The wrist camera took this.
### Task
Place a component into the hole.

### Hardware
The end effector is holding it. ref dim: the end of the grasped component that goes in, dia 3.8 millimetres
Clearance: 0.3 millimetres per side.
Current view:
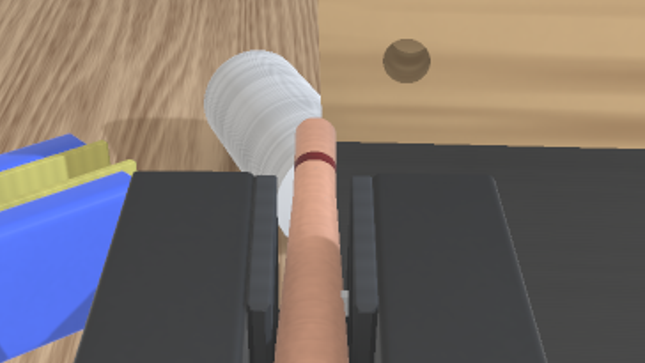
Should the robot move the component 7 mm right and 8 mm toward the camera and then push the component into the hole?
No. Tilt the component's rear end 8.2 deg left and 13.6 deg toward the camera, pivoting on its tip. Then make that move, and push it straight in.
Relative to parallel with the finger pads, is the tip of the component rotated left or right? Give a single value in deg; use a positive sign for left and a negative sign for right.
-0.3
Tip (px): (315, 132)
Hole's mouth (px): (406, 61)
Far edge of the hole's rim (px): (401, 82)
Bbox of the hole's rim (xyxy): [383, 38, 430, 83]
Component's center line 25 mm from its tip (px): (311, 336)
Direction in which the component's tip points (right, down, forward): [0.00, -0.75, 0.66]
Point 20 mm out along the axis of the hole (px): (393, 161)
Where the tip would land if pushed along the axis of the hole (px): (316, 127)
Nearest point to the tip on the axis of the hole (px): (406, 65)
